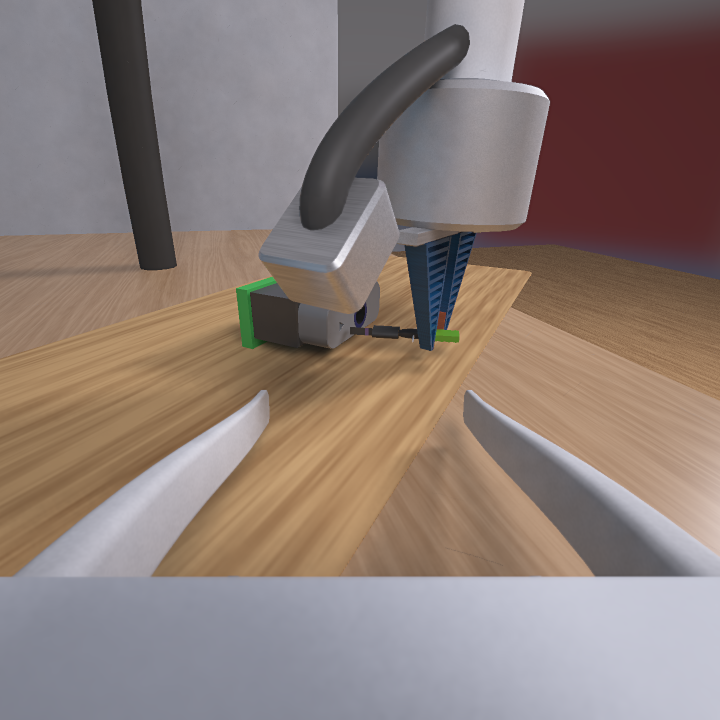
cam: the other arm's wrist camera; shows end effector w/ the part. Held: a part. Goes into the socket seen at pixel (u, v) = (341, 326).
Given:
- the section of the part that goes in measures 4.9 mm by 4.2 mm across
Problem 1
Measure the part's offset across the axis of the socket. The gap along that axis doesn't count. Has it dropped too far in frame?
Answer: Yes

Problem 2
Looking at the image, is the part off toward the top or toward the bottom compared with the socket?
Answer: It's off toward the bottom of the image.

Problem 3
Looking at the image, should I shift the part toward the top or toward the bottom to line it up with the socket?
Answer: Shift it toward the top of the image.

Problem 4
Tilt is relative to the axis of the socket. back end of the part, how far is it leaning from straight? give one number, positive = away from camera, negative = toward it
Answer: +15°

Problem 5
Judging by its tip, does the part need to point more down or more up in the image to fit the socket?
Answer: up

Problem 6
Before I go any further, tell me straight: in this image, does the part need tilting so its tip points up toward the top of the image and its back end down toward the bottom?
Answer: Yes

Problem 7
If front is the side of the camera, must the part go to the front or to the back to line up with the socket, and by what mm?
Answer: To the front, 9.8 mm.

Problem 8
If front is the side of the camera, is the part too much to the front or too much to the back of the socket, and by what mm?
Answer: Too much to the back, 9.8 mm.

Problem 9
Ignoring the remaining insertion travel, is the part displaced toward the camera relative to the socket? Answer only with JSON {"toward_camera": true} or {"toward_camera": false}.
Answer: {"toward_camera": false}
